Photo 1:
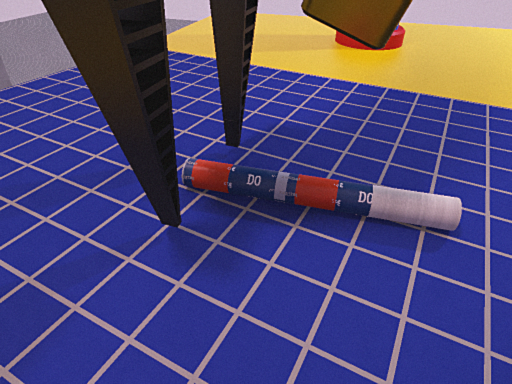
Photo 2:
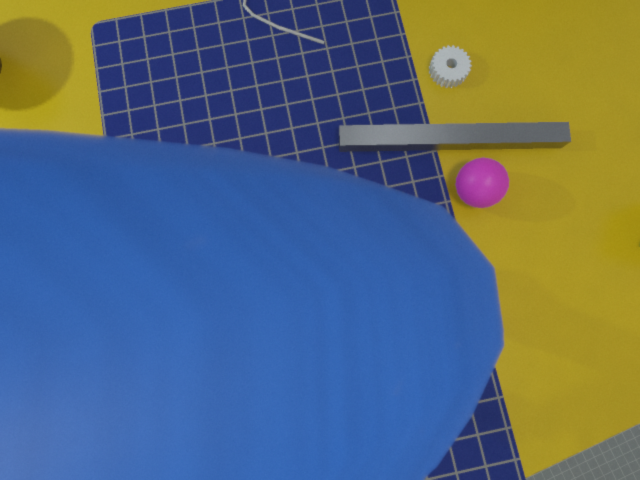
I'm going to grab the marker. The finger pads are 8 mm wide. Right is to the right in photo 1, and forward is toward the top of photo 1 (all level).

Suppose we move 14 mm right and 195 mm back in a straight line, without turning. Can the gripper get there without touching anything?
No
